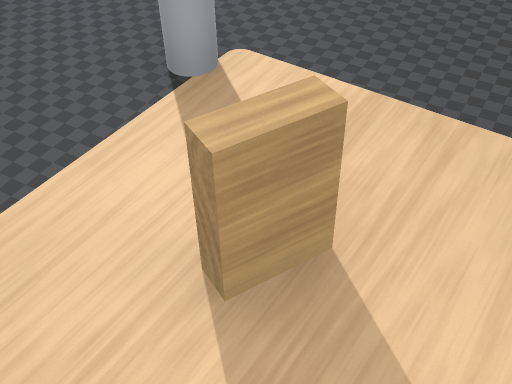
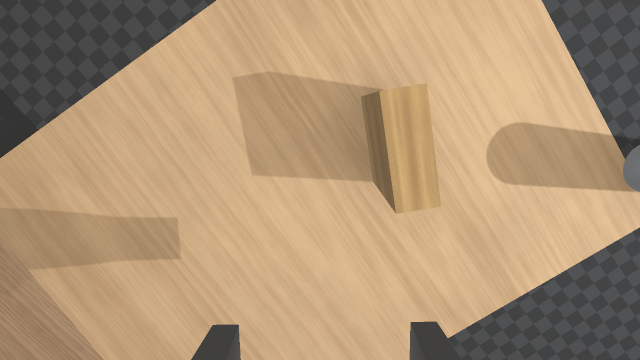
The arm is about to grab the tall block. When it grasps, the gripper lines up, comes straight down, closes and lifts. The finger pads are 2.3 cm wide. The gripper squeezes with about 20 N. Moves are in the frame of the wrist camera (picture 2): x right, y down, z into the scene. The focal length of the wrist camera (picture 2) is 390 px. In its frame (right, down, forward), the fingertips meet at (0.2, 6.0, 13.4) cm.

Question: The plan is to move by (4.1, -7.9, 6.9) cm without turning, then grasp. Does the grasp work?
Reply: Yes

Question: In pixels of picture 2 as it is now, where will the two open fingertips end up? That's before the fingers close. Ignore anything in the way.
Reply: (346, 143) and (458, 141)

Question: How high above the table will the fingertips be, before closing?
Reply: 4.0 cm

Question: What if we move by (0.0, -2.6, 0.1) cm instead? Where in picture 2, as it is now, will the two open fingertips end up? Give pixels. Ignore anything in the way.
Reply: (240, 277) and (409, 275)
